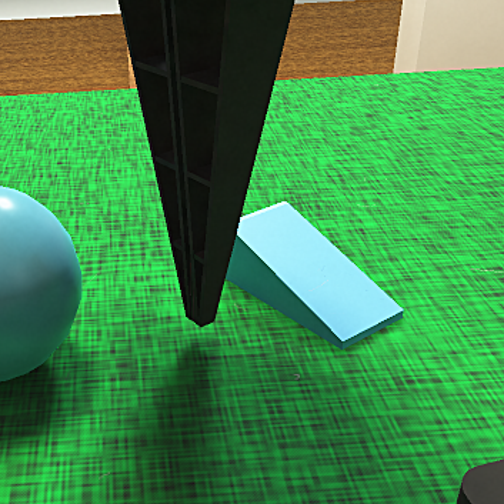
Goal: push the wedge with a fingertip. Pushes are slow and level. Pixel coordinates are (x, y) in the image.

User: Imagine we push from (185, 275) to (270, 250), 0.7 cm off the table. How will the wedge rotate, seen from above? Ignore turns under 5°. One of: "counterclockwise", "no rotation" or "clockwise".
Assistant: clockwise
